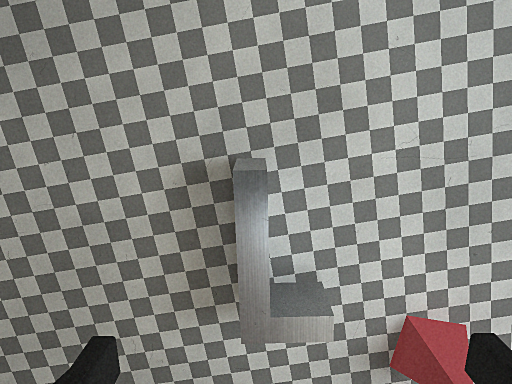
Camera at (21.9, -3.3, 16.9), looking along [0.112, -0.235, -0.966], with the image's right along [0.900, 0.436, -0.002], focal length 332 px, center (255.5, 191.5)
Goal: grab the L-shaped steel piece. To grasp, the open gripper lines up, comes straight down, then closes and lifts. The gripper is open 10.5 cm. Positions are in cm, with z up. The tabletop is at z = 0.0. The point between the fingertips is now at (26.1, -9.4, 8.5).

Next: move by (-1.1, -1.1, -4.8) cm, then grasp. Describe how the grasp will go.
The fingers miss it, and close on air.

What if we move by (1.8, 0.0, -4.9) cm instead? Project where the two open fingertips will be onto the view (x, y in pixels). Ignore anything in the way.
(198, 289) and (432, 287)

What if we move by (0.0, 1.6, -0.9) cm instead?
(147, 295) and (478, 292)

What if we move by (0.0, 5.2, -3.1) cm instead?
(203, 180) and (497, 178)
